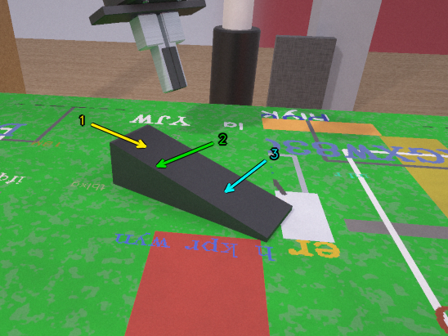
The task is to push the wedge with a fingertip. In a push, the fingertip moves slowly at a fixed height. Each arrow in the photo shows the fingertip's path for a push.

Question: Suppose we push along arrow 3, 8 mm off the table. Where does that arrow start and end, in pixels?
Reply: From (265, 161) to (226, 191)

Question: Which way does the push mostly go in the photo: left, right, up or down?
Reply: left

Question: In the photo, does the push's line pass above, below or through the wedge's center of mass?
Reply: Below it

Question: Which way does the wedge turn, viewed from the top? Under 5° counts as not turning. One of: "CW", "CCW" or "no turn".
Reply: CW
